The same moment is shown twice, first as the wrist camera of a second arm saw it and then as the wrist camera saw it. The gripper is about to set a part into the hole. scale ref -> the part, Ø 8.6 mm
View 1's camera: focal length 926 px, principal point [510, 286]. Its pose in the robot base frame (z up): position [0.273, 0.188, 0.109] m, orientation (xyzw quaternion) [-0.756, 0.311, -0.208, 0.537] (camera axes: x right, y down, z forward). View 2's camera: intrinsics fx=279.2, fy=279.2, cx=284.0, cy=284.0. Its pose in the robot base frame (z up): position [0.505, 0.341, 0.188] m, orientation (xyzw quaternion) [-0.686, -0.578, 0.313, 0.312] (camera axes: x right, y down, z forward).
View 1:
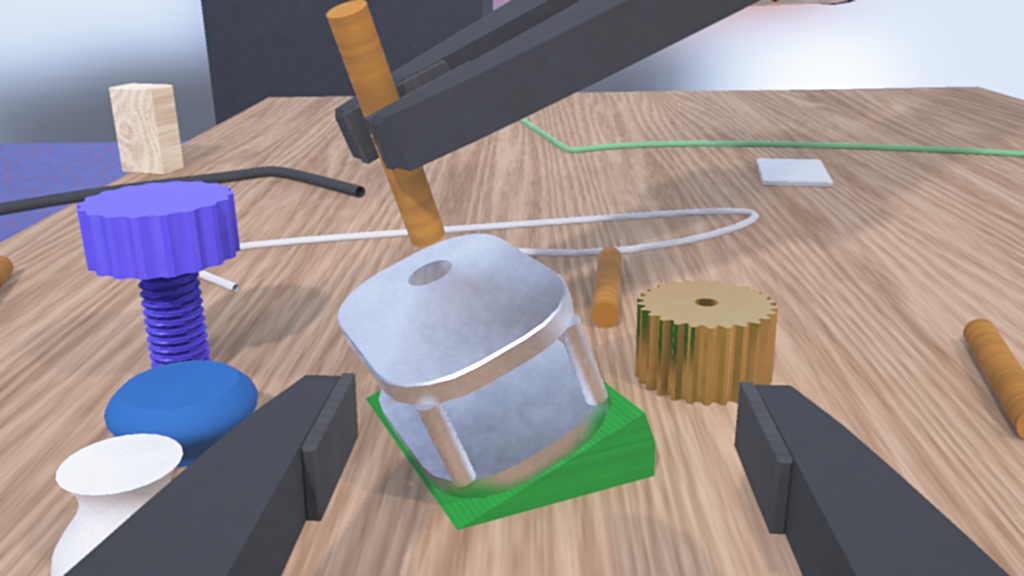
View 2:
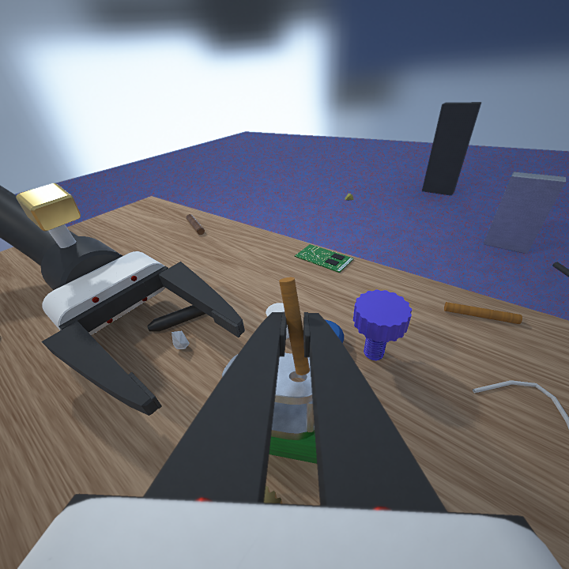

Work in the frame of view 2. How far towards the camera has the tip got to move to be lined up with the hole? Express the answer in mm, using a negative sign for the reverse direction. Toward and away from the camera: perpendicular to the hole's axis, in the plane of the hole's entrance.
-4.2

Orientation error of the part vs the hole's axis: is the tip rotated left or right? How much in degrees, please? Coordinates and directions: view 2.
right, 9.9 degrees

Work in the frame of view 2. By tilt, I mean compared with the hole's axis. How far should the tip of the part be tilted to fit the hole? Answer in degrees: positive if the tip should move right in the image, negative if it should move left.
-9.9°

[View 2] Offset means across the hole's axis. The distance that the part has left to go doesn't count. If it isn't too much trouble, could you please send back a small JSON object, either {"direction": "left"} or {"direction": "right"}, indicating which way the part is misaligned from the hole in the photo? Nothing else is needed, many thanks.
{"direction": "right"}

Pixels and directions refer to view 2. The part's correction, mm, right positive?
-2.7 mm

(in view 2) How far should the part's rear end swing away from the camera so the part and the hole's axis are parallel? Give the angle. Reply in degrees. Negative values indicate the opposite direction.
0.0
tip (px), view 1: [428, 236]
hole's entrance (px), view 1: [430, 272]
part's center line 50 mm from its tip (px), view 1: [358, 42]
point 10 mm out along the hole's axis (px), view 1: [414, 237]
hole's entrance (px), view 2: [298, 376]
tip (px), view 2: [302, 370]
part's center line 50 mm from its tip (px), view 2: [289, 292]
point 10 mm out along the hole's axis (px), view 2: [298, 362]
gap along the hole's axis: 7.1 mm
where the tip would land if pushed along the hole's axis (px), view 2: [302, 380]
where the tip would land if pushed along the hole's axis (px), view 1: [438, 261]
